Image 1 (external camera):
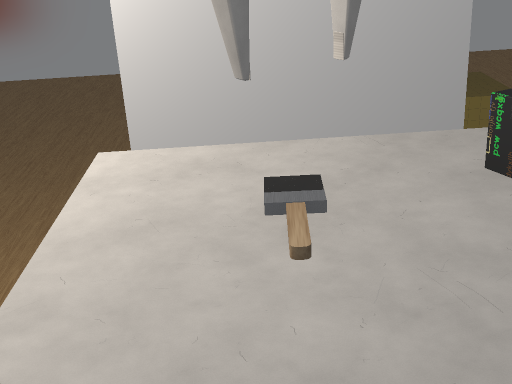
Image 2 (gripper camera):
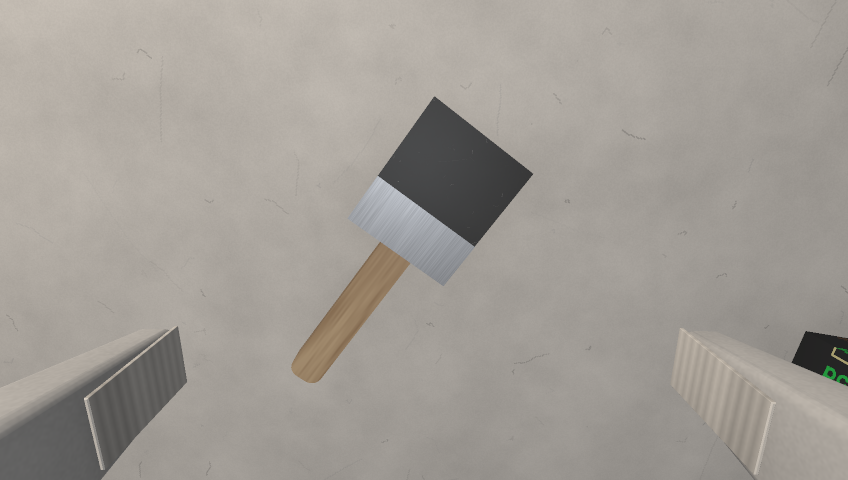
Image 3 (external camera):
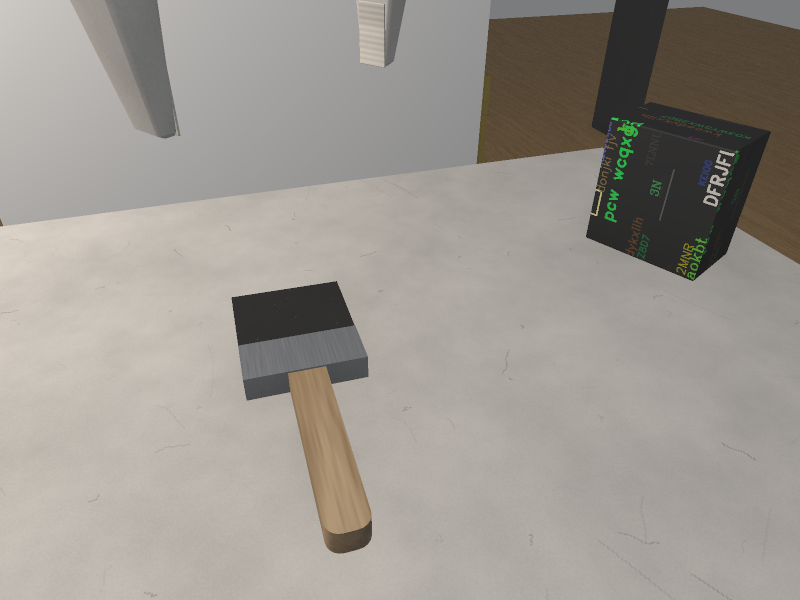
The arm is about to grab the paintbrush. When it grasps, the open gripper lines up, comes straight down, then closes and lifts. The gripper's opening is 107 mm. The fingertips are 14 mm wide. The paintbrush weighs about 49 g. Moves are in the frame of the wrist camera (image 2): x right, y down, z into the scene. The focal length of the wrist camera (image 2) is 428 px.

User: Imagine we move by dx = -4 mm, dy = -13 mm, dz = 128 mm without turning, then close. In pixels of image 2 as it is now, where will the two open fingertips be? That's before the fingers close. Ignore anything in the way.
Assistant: [314, 262] and [521, 263]

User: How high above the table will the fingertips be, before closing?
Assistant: 7 mm

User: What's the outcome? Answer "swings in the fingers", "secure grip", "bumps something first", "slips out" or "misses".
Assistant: secure grip

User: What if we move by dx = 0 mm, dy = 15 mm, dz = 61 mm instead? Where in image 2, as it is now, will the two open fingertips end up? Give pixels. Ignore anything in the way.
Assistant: [277, 349] and [575, 351]

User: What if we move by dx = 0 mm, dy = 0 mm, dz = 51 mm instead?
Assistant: [268, 314] and [585, 315]

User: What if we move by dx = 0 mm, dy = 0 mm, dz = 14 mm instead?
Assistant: [214, 339] and [641, 341]

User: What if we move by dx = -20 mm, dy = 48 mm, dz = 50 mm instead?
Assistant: [208, 457] and [526, 459]
